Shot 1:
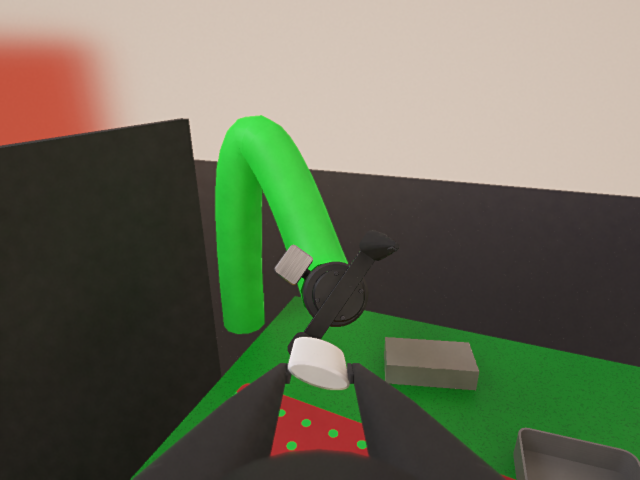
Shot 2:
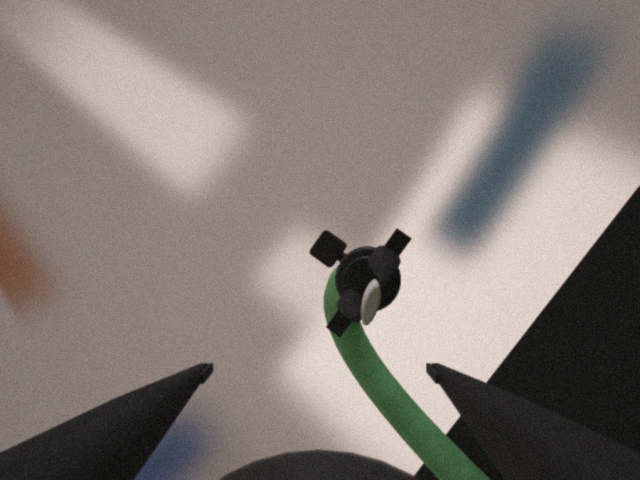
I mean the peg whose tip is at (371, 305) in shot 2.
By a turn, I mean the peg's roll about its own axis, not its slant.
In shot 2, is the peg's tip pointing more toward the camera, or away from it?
toward
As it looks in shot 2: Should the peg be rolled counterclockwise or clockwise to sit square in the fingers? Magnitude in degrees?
18 degrees clockwise
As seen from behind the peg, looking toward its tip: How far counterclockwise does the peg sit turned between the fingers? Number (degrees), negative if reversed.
-18
